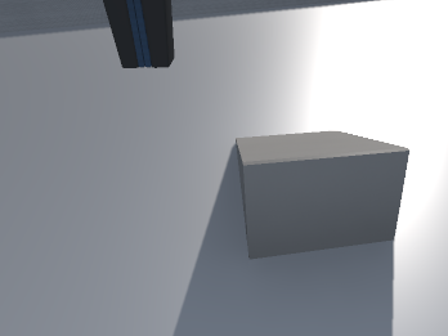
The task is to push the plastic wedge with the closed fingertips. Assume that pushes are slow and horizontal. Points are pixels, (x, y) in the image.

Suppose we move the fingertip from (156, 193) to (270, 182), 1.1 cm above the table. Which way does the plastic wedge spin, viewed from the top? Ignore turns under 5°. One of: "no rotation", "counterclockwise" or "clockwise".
no rotation

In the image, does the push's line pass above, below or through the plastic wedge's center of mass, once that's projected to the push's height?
Through it

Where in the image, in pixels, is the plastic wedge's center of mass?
(308, 173)

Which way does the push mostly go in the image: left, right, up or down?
right
